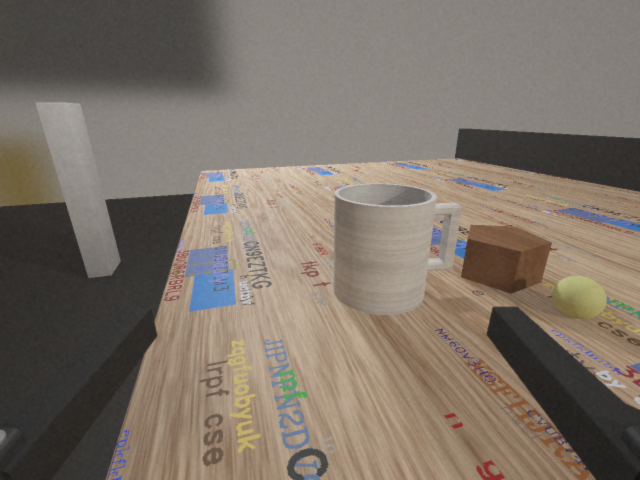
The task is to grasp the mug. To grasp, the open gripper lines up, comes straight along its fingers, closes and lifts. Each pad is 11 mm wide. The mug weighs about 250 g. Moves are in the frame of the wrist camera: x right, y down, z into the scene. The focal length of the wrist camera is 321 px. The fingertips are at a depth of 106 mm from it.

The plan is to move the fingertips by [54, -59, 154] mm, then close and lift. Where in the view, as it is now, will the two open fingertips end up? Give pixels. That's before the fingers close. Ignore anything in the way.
[319, 200] and [455, 200]

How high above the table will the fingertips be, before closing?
92 mm

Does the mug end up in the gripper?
Yes.

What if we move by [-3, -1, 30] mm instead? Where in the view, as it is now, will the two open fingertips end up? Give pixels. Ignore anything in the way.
[183, 301] and [443, 300]

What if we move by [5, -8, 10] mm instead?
[182, 294] and [488, 292]

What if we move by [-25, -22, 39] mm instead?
[143, 251] and [388, 250]

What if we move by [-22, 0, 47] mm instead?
[160, 297] and [391, 296]

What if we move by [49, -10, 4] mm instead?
[303, 288] and [625, 287]

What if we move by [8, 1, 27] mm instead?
[207, 308] and [473, 307]

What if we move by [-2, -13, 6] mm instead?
[156, 281] and [473, 279]
